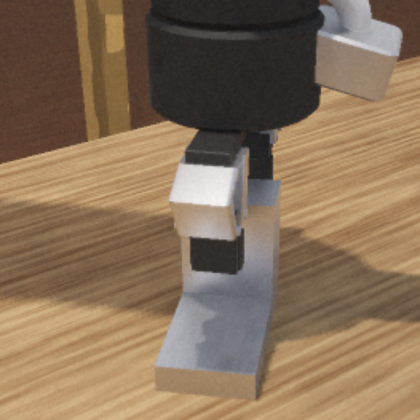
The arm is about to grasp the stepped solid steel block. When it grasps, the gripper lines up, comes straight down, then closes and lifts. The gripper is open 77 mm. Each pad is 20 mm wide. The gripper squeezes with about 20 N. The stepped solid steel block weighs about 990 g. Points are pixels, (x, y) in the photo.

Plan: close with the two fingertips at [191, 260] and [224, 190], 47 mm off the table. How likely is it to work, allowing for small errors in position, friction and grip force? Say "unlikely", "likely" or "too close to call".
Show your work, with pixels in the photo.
Way in: clear.
The fingers overlap it by 19 mm from their tips.
Width at the pads: 29 mm
Once gripped, the pads press on it head-on.
Weight: about 990 g
Center of mass: [227, 277], 18 mm horizontally from the middle of where it's gripped
The pads can hold that.
Answer: likely
